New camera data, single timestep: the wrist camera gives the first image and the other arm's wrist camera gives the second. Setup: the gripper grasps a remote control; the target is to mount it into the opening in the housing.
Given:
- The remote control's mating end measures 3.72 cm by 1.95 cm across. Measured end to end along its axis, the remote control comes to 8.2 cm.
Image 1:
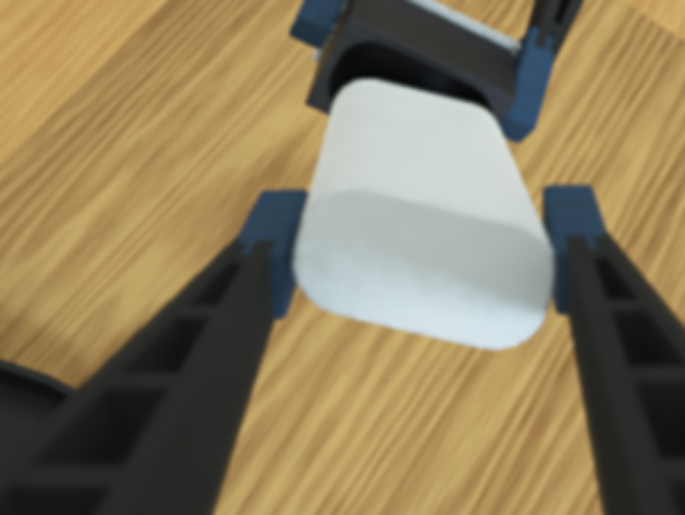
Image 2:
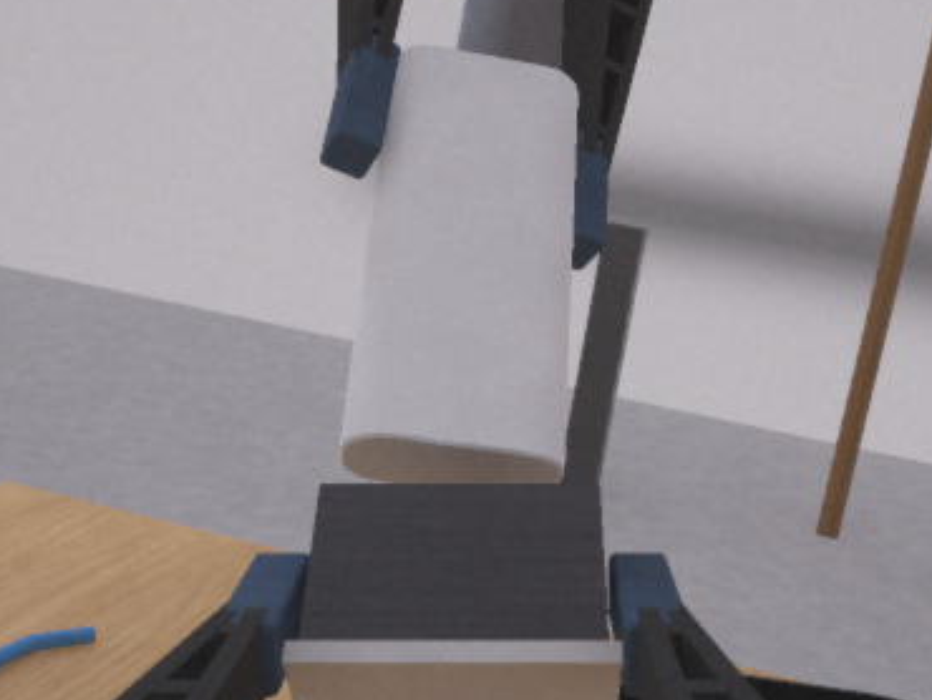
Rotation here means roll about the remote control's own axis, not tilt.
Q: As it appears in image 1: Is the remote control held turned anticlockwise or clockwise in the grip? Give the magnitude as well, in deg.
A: 16.4° clockwise
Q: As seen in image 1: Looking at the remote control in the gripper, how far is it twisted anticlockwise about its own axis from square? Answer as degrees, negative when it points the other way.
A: -16.4
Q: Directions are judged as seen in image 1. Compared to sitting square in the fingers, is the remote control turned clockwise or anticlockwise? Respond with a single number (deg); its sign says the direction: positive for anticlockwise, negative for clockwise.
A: -16.4
